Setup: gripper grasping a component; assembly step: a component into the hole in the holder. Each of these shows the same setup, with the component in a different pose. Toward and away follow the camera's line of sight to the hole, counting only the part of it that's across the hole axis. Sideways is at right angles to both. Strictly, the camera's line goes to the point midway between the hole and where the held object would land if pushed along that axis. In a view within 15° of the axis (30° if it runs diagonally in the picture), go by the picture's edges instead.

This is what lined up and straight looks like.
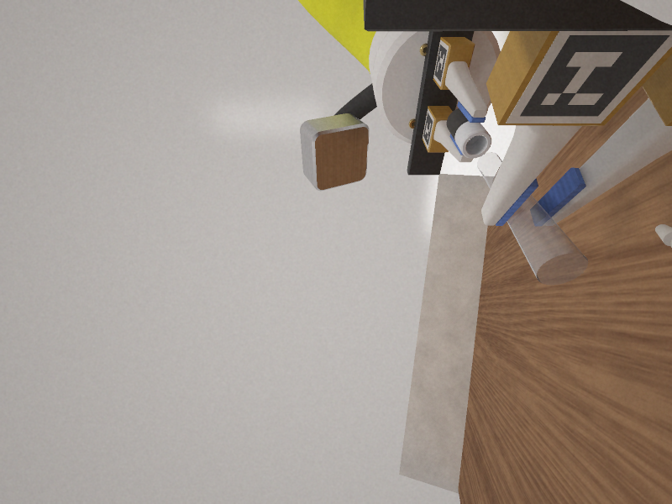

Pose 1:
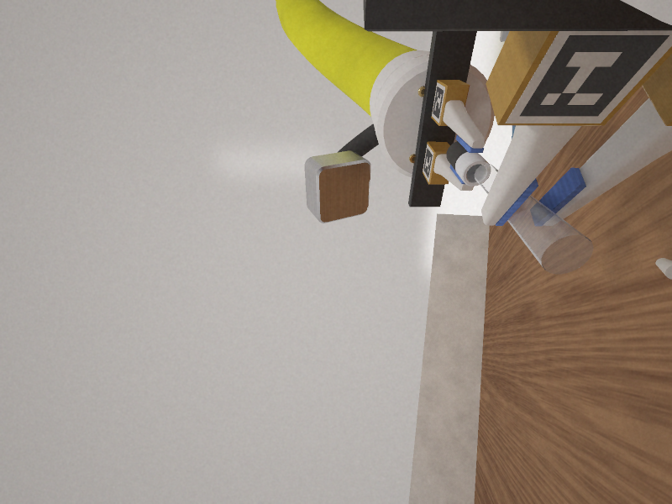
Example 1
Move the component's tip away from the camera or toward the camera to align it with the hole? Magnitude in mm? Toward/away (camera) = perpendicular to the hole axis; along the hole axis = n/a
away, 4.0 mm
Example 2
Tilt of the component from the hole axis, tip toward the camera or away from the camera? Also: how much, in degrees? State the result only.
away, 2.0°
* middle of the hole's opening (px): (476, 173)

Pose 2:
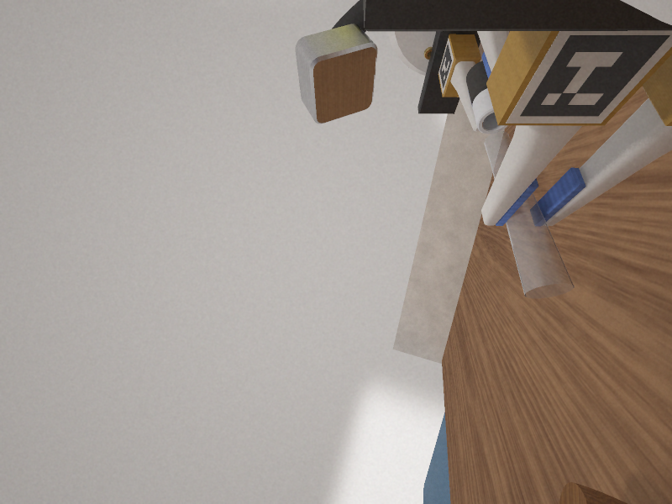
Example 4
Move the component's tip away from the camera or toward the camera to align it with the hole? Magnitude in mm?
toward, 0.7 mm
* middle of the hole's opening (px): (495, 121)

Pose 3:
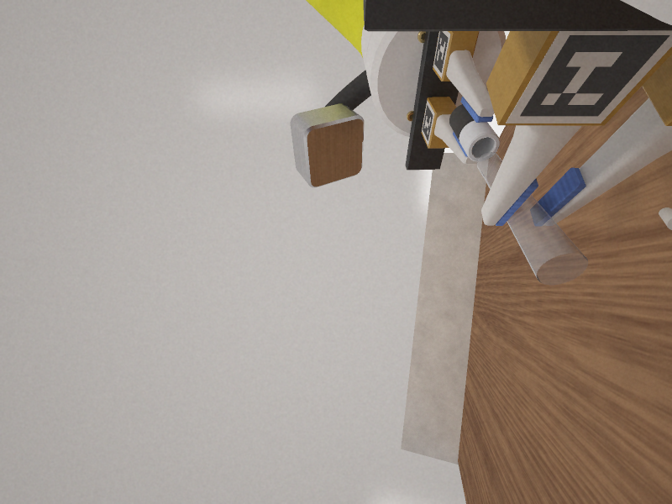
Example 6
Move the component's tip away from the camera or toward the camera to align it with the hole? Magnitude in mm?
toward, 3.5 mm
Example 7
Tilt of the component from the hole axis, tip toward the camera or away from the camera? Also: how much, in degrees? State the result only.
away, 3.8°
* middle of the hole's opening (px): (483, 148)

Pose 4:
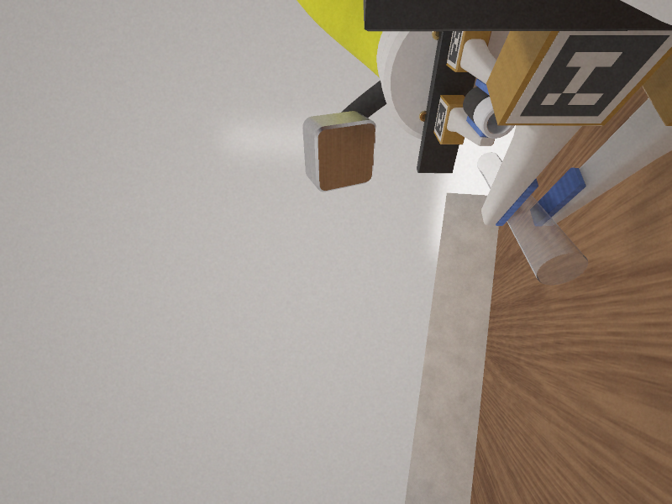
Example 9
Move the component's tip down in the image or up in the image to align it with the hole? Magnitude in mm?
up, 12.0 mm
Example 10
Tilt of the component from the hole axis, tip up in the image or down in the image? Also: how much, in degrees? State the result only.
up, 3.5°
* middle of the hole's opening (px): (499, 122)

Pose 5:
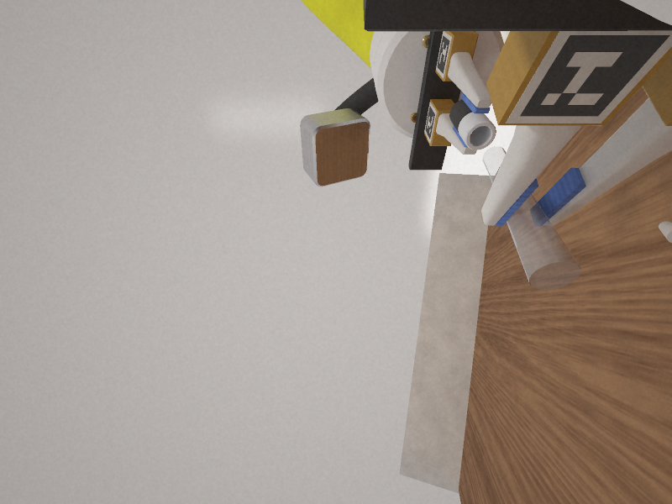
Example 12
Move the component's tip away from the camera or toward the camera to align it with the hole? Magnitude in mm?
toward, 1.2 mm
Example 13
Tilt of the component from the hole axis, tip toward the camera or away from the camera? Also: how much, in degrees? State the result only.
toward, 1.9°
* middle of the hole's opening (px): (480, 136)
